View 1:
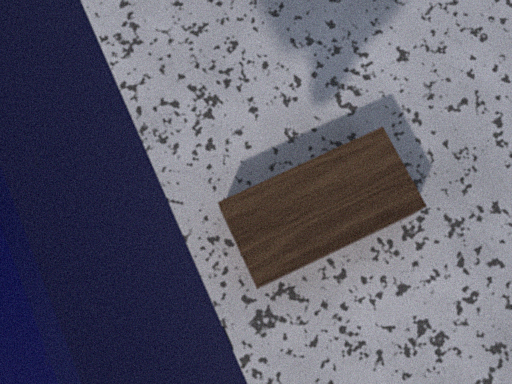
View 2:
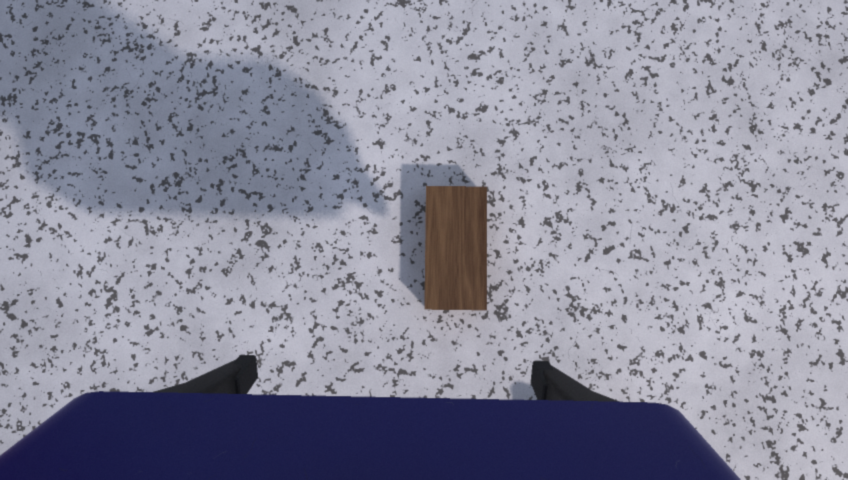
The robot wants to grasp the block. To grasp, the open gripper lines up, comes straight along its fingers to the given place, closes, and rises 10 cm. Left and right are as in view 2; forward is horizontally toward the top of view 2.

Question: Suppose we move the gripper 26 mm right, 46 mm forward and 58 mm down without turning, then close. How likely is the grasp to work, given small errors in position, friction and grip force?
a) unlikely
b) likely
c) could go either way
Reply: a
